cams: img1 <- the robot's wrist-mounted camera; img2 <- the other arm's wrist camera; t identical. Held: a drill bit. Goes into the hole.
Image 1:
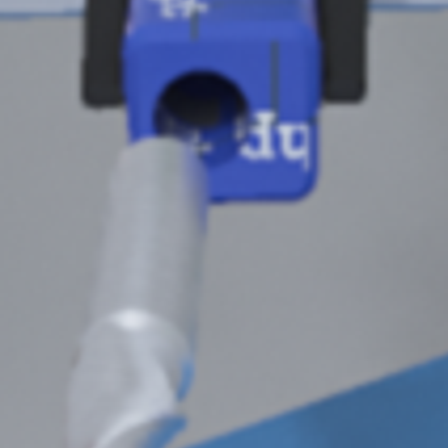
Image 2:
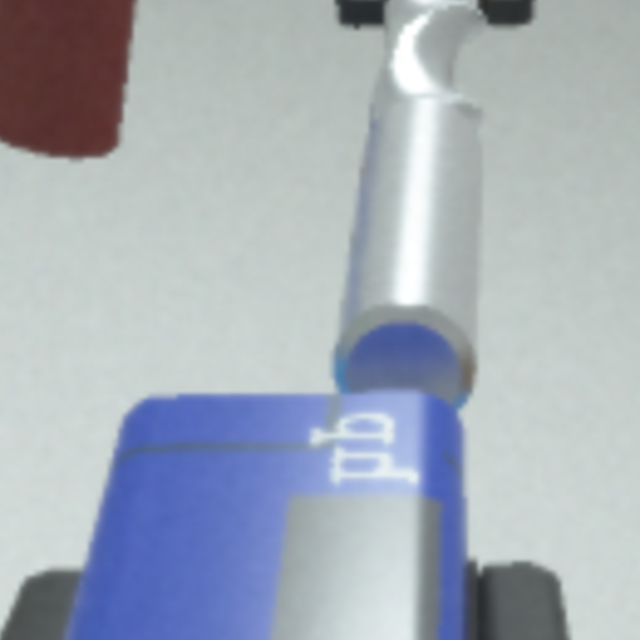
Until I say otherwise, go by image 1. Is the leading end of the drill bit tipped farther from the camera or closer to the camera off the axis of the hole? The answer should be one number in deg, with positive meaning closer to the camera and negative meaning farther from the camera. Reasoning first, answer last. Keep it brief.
If it were straight, the drill bit would be seen about 20° from end-on
It's seen about 21° from end-on
Its tail end leans 21 - 20 = 1° farther from the camera, so its leading end points closer to the camera
Answer: 1

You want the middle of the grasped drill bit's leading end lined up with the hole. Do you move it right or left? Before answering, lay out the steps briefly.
Leading end at x=160, y=183, hole at x=202, y=119
Gap along the axis ≈ 24.7 mm
Pushed straight in, it lands at x=167, y=118
Its miss has a component of 35.1 px left
Scale that way ≈ 7.32 px/mm
Offset = 35.1 / 7.32 = 4.8 mm
Answer: Right
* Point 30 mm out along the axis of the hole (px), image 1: x=197, y=201
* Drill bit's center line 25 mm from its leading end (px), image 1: x=148, y=264
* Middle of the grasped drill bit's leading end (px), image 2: x=403, y=375
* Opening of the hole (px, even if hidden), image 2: x=335, y=523
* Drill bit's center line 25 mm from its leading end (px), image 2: x=414, y=259
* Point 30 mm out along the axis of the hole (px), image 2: x=351, y=351
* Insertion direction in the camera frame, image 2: [0.01, 0.61, -0.80]
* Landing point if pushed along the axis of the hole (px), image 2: x=396, y=519
